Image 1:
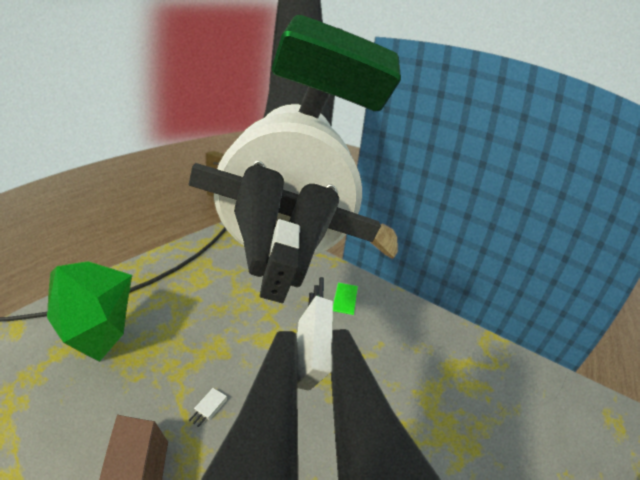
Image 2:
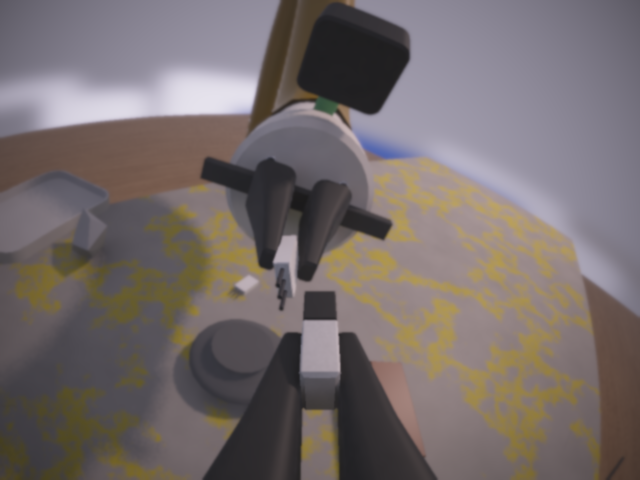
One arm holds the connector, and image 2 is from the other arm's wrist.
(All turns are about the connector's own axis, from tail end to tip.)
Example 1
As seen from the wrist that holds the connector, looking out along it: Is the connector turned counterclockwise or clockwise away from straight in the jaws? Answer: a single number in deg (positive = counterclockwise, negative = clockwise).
-25
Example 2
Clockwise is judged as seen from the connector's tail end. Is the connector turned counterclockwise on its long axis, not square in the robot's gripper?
no
